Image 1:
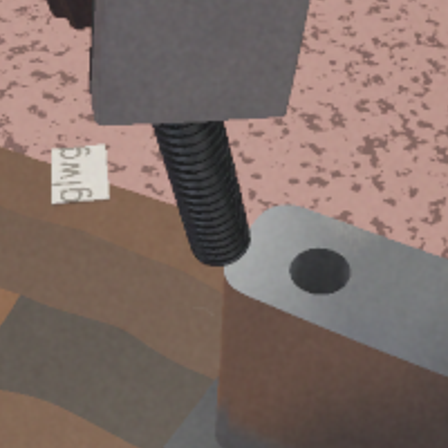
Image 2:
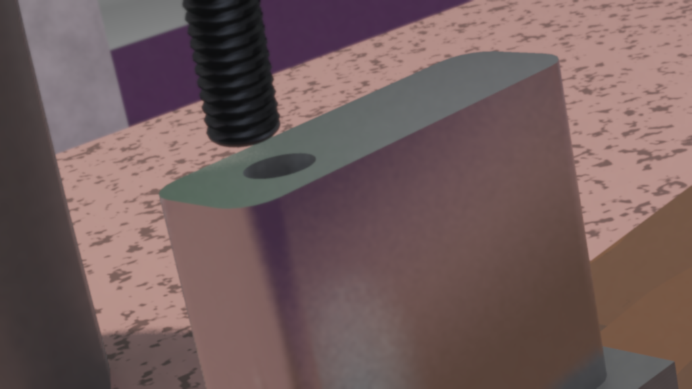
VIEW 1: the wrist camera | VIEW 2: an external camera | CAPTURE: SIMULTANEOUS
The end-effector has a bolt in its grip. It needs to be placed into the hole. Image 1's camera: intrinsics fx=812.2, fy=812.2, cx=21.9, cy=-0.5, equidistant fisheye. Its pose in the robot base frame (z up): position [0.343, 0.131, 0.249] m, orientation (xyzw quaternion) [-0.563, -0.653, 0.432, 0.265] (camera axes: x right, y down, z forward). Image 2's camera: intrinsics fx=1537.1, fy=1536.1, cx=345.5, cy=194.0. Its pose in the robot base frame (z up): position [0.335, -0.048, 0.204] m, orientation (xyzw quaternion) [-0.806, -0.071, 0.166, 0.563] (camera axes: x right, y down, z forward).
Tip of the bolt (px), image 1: (221, 243)
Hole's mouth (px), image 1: (320, 270)
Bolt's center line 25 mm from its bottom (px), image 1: (192, 138)
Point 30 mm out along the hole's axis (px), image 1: (338, 137)
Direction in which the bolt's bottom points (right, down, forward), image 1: [0.33, 0.78, 0.53]
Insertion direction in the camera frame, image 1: [0.14, 0.86, 0.49]
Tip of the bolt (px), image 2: (244, 131)
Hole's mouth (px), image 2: (279, 165)
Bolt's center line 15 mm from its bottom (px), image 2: (225, 26)
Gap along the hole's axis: 10.8 mm
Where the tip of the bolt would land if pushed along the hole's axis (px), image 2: (261, 207)
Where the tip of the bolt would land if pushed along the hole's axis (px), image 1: (219, 285)

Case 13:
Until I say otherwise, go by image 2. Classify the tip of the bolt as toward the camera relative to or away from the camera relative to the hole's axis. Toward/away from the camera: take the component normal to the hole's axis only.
Toward

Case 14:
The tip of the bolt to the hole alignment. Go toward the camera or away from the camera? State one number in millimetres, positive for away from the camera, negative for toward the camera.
17.2

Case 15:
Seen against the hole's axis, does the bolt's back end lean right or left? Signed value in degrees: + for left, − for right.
-2

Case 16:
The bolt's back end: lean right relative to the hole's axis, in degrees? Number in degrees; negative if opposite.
2

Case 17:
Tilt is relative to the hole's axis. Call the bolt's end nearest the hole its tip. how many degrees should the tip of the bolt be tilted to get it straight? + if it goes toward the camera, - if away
+12°

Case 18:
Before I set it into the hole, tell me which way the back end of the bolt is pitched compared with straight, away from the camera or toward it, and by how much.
Toward the camera by 12°

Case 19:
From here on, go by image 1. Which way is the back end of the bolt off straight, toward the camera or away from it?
Toward the camera, by 8°.

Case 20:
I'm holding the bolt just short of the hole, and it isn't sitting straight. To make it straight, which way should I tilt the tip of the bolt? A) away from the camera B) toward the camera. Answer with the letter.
B
